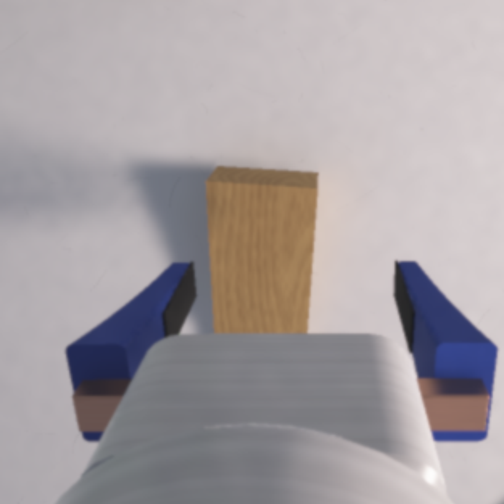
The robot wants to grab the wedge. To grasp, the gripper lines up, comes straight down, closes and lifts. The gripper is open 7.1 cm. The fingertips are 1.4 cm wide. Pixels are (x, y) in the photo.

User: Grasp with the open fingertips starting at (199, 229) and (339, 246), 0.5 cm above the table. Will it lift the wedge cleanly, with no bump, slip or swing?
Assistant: Yes
